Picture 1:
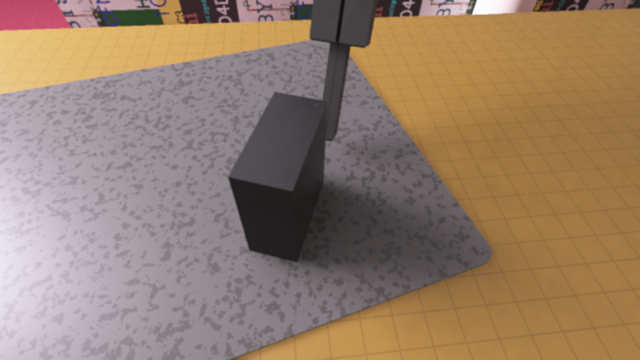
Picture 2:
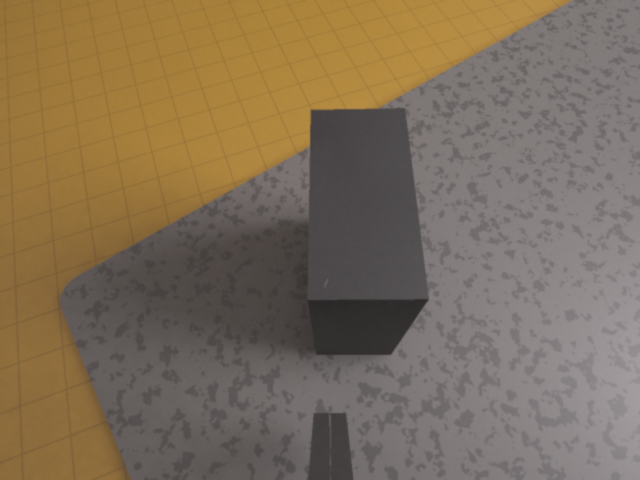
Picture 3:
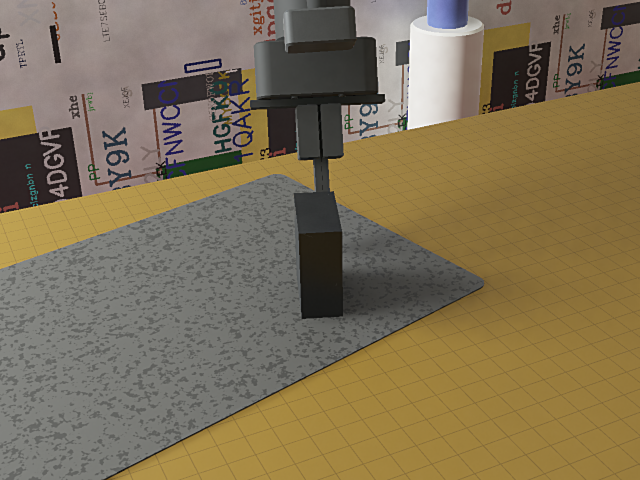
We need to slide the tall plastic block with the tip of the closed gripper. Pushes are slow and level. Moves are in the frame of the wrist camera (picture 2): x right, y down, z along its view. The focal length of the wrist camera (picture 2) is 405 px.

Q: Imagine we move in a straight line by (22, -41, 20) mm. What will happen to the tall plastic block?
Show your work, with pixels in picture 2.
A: The push goes from (330, 437) to (389, 297).
In picture 2, it goes mostly up.
The center of mass is at (355, 246). Projected to the push's height, it's at (352, 269).
The push's line passes right of the center of mass.
Pushing up, right of the center of mass, turns it counterclockwise.
Answer: It slides, and turns counterclockwise by about 15° (seen from above).
